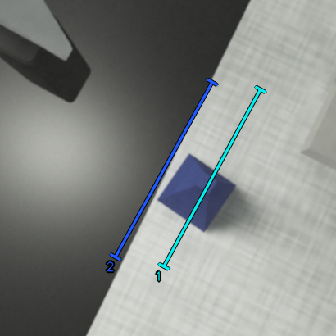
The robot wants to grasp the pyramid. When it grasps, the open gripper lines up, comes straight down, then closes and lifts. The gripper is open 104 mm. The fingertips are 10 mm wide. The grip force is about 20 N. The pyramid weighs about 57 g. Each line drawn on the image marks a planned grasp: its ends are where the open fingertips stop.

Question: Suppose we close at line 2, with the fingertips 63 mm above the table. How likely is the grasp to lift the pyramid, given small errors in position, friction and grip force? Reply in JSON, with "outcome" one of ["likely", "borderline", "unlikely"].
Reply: {"outcome": "unlikely"}
